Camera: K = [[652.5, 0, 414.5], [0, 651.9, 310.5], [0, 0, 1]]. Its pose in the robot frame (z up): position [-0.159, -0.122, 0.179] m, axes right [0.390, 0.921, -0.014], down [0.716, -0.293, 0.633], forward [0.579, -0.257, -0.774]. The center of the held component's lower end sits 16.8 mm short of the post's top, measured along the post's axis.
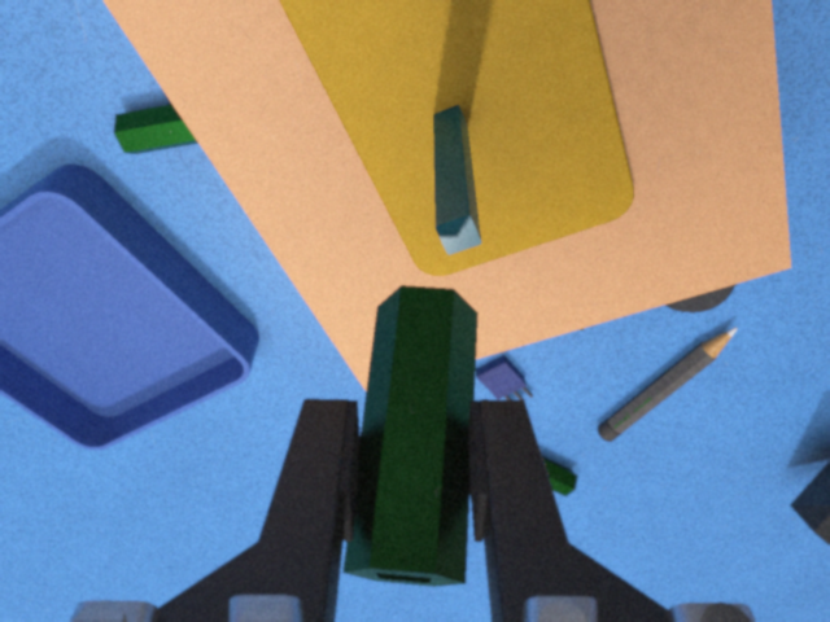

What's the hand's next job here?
Swing the held component's back end 5° right and 22° towards the camera, pivoting on its leading end. Roll it 23° counterclockwise, as seen from its back end. Shift the held component 5.4 mm right and 2.1 mm towards the camera. Then slide it straight on.
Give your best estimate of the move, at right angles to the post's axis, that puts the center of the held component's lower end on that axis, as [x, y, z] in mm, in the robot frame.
[-0.2, 5.8, 0.0]
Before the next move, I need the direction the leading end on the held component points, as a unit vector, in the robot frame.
[-0.32, 0.21, -0.92]
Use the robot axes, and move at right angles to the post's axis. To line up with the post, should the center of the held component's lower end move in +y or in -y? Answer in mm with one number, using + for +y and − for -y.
5.8
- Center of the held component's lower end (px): (427, 308)
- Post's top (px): (458, 235)
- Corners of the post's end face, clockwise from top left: (434, 226), (469, 214), (482, 243), (447, 255)
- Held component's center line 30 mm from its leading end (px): (410, 507)
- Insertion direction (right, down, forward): [0.01, -0.63, 0.77]
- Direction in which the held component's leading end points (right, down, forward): [0.09, -0.88, 0.47]
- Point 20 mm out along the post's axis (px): (463, 309)
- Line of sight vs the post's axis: 33°
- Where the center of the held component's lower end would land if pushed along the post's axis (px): (427, 247)
